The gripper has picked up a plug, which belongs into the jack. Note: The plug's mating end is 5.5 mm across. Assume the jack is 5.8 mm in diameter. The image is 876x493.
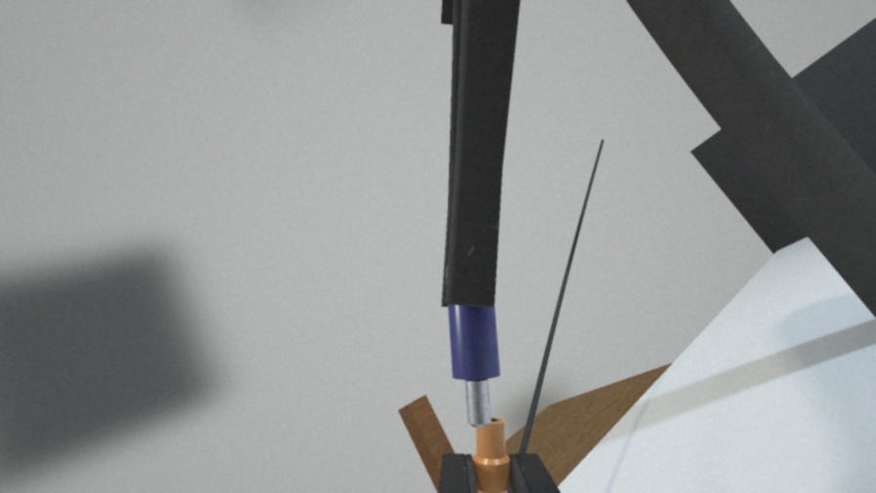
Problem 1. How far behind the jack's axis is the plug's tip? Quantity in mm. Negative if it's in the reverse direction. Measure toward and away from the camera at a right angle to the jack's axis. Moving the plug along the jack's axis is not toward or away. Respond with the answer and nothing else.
-63.7

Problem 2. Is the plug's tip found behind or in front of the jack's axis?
In front

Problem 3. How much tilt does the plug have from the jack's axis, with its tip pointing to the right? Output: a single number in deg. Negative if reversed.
3

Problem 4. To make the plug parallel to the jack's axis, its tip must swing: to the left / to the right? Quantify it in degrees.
Left, 3°

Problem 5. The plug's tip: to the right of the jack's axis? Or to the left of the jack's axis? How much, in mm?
Left, 3.0 mm

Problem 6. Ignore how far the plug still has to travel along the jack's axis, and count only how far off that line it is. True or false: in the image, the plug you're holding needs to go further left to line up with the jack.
False
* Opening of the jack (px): (490, 420)
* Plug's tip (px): (479, 425)
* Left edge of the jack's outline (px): (482, 419)
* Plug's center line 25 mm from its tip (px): (472, 315)
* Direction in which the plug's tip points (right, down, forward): [0.06, 0.99, -0.16]
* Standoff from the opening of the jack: 13.2 mm
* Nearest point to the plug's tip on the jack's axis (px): (489, 383)
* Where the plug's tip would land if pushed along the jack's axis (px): (480, 487)
